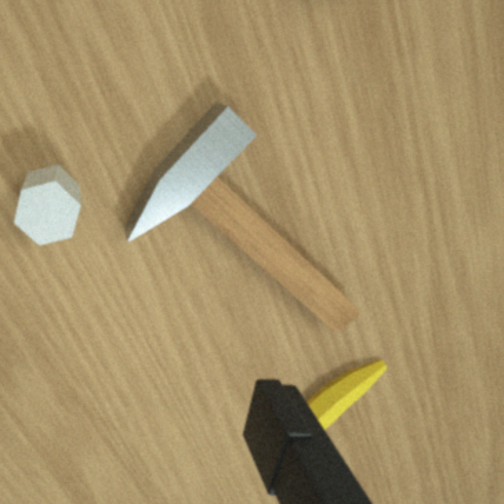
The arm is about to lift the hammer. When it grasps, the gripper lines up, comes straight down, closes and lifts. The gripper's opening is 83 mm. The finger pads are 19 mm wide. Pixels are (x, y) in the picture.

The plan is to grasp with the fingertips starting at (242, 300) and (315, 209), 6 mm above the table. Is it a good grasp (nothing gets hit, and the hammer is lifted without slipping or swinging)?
No.
